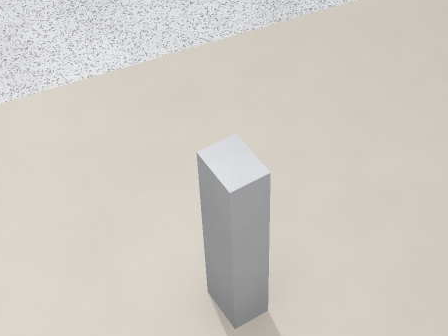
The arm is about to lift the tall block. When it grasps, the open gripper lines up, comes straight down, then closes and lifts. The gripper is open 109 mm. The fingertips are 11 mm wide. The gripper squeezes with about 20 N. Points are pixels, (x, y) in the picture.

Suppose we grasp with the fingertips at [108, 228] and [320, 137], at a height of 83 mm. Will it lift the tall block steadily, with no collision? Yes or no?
Yes
